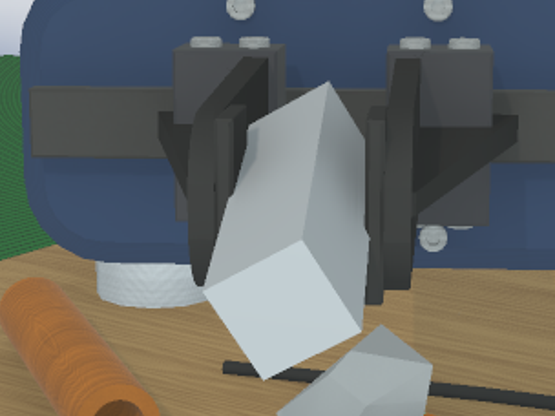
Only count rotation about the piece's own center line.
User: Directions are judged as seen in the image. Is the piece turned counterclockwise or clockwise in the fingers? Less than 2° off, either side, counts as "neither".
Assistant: counterclockwise
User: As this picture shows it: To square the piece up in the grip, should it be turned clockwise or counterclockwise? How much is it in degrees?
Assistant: clockwise, 30°
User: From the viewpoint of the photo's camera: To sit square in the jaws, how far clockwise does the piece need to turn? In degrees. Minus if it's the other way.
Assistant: 30
